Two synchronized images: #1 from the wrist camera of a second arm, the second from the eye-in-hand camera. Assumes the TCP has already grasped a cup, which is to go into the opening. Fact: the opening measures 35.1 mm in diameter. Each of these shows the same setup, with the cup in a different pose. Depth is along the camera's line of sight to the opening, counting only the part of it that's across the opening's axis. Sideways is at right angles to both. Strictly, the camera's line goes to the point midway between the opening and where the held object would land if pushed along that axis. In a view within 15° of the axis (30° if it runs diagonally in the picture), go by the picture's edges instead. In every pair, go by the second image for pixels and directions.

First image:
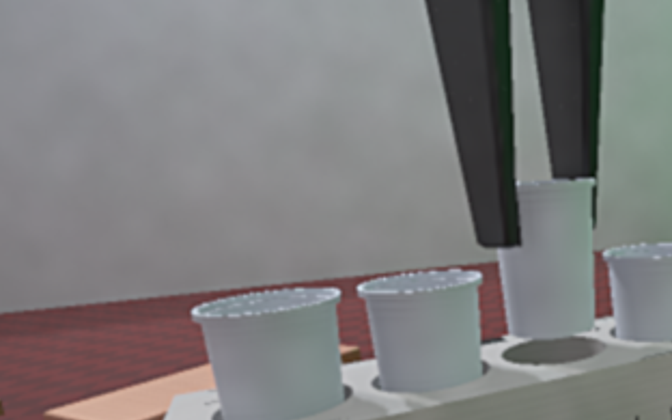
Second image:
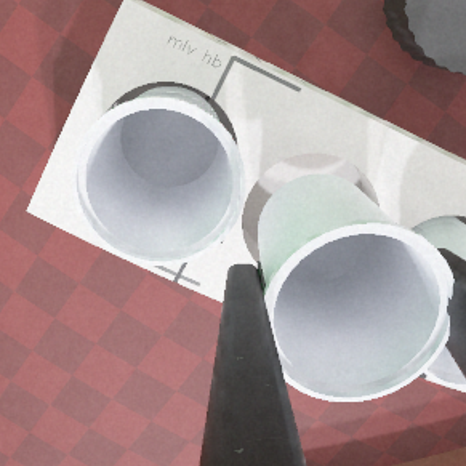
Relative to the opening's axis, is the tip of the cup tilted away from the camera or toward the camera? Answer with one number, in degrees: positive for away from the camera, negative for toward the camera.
0
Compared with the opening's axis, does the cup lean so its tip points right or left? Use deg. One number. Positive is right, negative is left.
0
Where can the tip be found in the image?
(316, 230)
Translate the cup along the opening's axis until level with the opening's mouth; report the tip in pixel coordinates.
(312, 221)

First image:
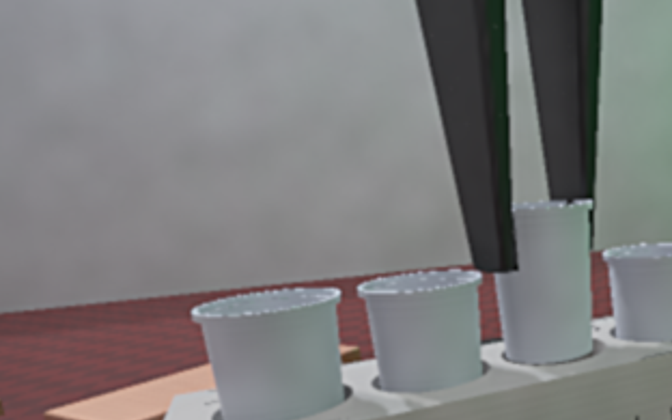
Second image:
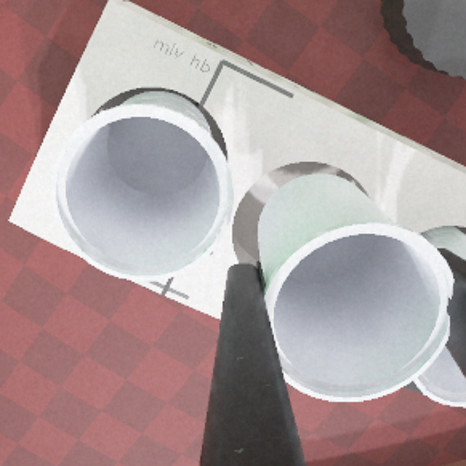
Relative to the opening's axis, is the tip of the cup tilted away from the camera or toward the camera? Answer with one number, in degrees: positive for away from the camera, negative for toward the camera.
0
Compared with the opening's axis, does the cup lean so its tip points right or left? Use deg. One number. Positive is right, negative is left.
0
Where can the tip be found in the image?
(316, 230)
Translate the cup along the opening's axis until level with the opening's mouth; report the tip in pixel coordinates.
(316, 230)

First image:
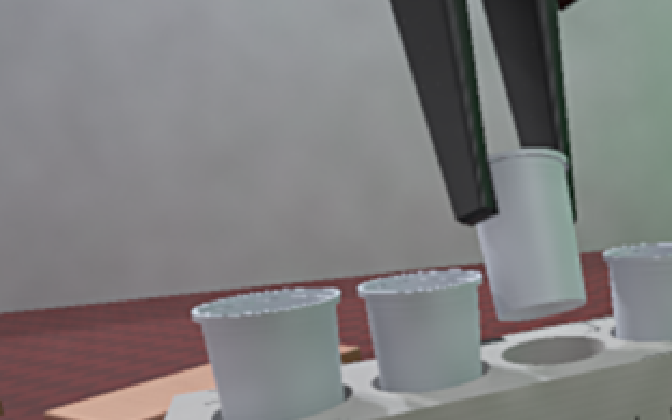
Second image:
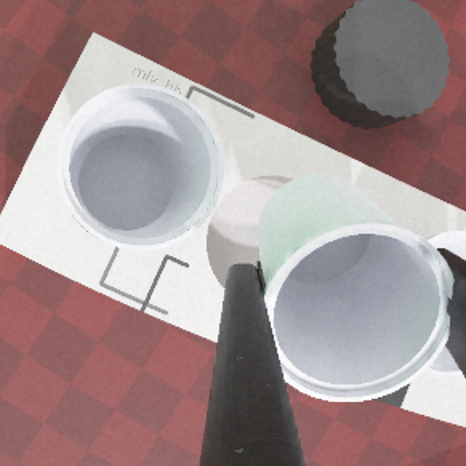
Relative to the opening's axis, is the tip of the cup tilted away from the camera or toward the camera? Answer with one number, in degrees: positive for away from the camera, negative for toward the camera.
10
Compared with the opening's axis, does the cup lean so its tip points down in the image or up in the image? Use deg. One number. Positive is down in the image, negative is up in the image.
-19
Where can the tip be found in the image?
(316, 230)
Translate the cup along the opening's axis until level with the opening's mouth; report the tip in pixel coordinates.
(297, 231)

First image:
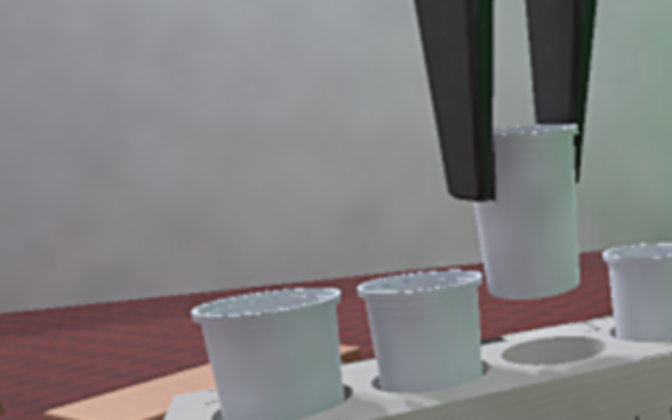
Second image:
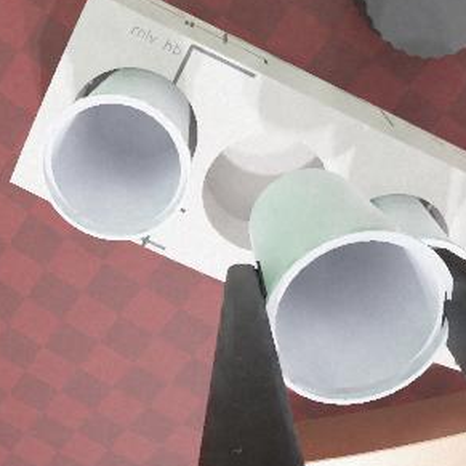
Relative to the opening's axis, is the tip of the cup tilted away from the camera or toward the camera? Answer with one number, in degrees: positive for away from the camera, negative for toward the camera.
3
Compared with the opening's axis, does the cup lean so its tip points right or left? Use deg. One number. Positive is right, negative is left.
-6
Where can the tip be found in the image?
(308, 225)
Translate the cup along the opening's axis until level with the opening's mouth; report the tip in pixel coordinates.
(299, 188)

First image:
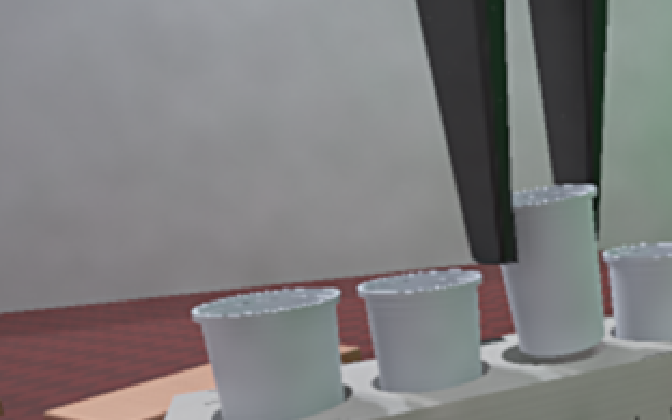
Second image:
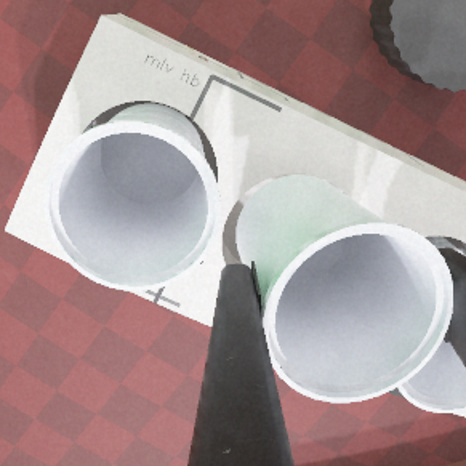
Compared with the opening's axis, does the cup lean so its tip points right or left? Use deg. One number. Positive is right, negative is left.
-6
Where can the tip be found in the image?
(294, 232)
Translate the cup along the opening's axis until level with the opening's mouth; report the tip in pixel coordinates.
(292, 226)

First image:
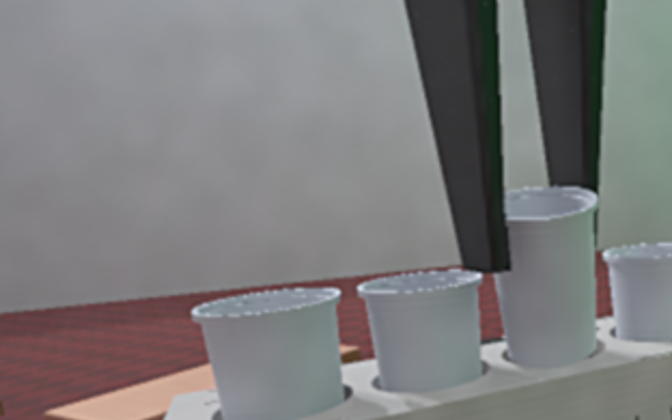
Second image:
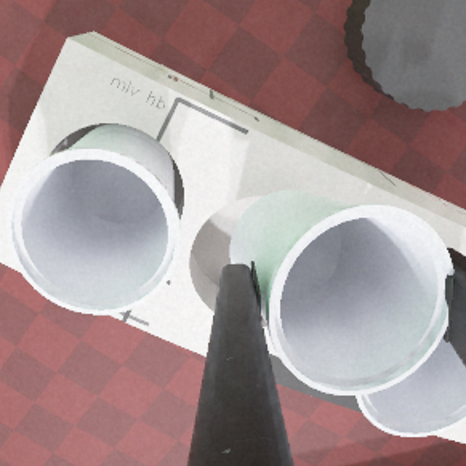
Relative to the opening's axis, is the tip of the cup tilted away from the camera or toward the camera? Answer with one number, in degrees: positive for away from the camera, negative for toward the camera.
5
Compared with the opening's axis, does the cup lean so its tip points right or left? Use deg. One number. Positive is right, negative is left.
-11
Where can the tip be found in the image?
(288, 248)
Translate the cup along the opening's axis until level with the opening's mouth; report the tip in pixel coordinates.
(286, 243)
